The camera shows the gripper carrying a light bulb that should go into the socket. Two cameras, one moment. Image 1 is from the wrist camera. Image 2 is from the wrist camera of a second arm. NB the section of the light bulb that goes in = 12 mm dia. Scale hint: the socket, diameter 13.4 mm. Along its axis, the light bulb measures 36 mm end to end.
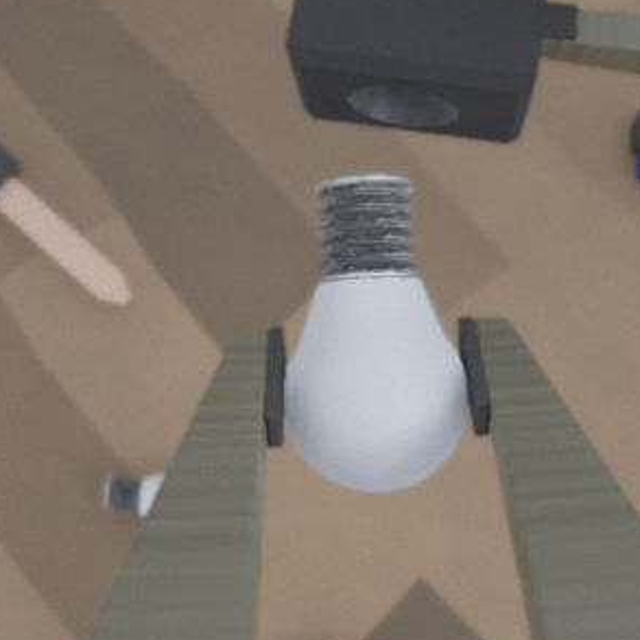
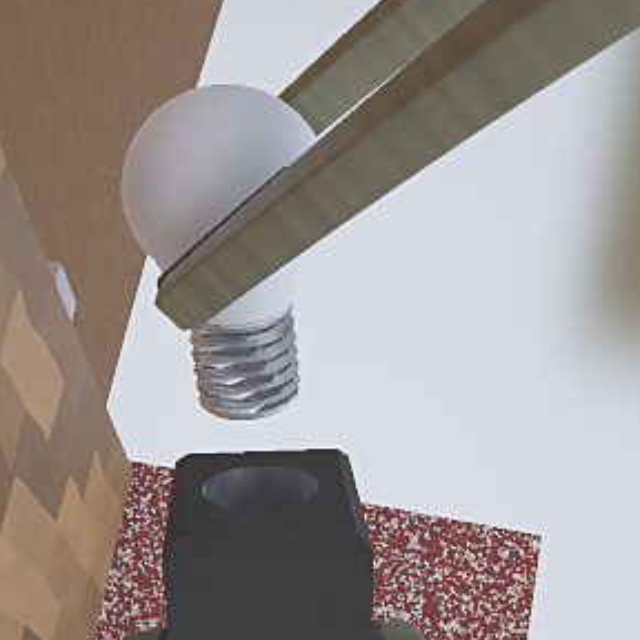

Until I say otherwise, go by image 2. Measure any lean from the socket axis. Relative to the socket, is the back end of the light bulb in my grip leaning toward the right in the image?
No
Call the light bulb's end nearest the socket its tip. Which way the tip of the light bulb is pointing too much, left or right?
It points too much to the right.
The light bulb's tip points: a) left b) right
b
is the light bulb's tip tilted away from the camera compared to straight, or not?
yes
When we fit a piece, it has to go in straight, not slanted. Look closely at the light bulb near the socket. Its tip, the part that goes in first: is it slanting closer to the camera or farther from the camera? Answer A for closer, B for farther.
B
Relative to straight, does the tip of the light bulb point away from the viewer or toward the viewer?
away
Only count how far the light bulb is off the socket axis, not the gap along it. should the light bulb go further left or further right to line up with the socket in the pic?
further right
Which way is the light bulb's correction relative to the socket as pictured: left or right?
Right
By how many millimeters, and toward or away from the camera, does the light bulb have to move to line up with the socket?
3.4 mm toward the camera.
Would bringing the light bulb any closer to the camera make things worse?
No
